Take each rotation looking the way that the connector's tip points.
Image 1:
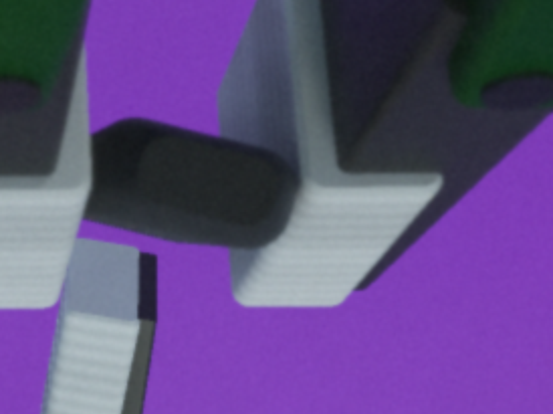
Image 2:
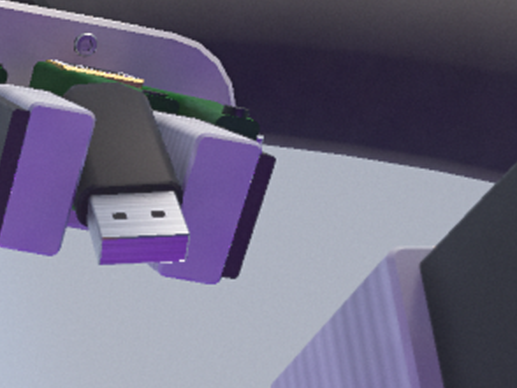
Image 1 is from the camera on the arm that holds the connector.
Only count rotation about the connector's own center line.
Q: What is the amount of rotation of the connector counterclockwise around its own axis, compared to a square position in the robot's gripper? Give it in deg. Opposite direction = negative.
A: -15

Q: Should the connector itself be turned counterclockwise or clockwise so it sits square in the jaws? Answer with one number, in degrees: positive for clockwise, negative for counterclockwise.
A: -15
